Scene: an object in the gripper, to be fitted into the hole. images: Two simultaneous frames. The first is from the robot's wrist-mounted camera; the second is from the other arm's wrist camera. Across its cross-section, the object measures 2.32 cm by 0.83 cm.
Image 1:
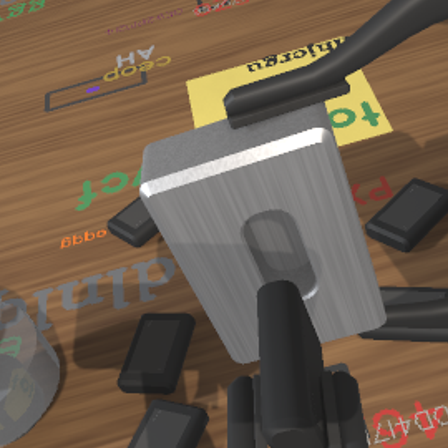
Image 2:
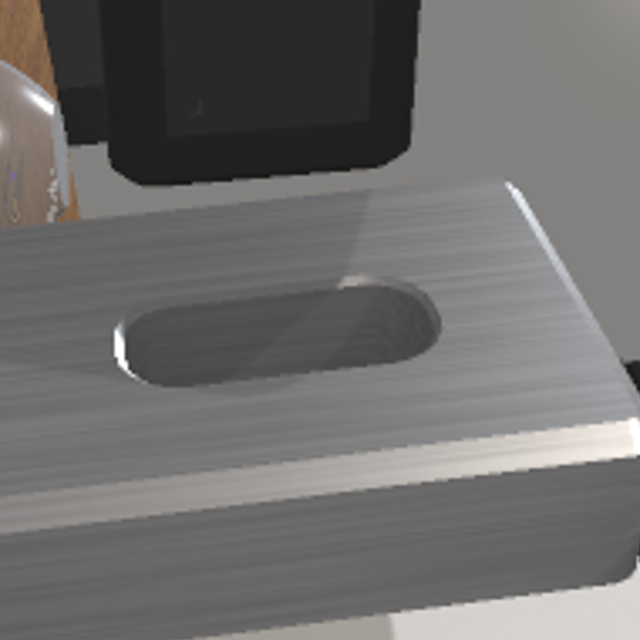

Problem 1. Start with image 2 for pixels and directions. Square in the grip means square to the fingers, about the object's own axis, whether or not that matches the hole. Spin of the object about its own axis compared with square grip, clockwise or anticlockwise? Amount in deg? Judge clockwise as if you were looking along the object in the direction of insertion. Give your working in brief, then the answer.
Across its tip, its midline runs from (128, 171) to (387, 149)
Square in the fingers, that would run from (130, 152) to (391, 169)
So it's rolled about 17° anticlockwise
Answer: 17° anticlockwise
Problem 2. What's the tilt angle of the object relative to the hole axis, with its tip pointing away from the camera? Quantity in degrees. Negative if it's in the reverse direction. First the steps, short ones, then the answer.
If it were straight, the object would be seen about 59° from end-on
It's seen about 60° from end-on
Its back end leans 60 - 59 = 1° further from the camera, so its tip points nearer to the camera
Answer: -1
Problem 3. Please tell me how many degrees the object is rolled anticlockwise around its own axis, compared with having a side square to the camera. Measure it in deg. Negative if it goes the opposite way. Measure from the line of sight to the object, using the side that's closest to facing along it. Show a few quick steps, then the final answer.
Across its tip, its midline runs from (128, 171) to (387, 149)
Square to the camera, that would run from (128, 160) to (391, 160)
So it's rolled about 9° anticlockwise
Answer: +9
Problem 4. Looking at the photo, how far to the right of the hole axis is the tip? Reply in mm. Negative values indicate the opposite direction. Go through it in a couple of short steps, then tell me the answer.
Tip at (259, 160), hole at (277, 328)
Gap along the axis ≈ 16.6 mm
Pushed straight in, it lands at (263, 331)
Its miss has a component of 14.5 px to the left
Scale that way ≈ 11.92 px/mm
Offset = 14.5 / 11.92 = 1.2 mm
Answer: -1.2
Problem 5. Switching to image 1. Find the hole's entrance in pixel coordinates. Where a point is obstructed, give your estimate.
(281, 259)
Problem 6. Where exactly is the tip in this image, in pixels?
(289, 317)
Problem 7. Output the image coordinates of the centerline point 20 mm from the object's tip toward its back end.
(296, 393)
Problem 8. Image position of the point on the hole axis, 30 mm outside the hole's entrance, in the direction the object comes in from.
(293, 363)
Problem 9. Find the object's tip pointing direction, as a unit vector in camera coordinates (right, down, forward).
[-0.05, -0.71, 0.70]
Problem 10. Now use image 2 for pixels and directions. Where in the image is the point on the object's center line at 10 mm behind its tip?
(259, 42)
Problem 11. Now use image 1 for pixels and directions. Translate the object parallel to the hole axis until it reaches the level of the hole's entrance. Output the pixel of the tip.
(283, 263)
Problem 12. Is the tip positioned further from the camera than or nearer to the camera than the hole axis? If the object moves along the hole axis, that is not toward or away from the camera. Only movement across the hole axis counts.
further
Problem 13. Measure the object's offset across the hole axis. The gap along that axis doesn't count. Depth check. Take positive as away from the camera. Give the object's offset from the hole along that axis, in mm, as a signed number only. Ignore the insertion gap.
+1.2
